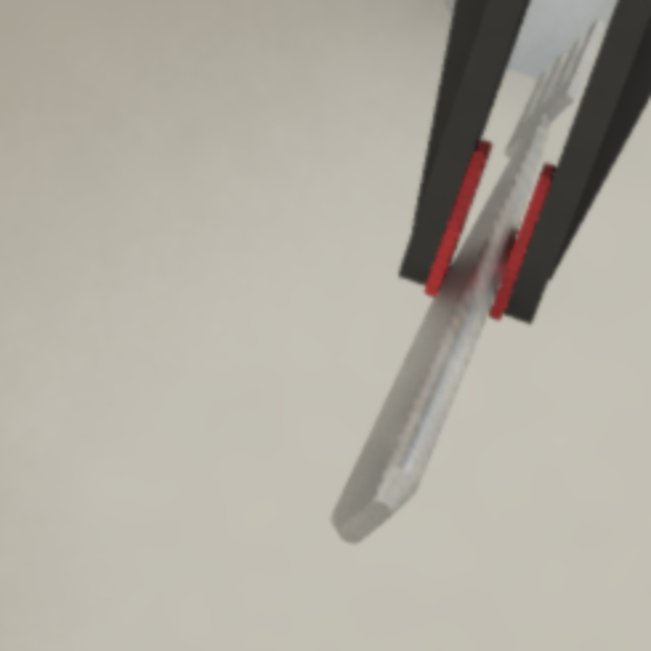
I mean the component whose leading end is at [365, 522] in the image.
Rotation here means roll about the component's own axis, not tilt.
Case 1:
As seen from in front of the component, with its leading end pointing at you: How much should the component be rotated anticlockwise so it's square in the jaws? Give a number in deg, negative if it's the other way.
24

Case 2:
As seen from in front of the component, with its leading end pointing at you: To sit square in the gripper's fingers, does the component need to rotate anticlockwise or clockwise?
anticlockwise

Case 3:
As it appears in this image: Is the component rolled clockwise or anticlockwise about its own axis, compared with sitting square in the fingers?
clockwise
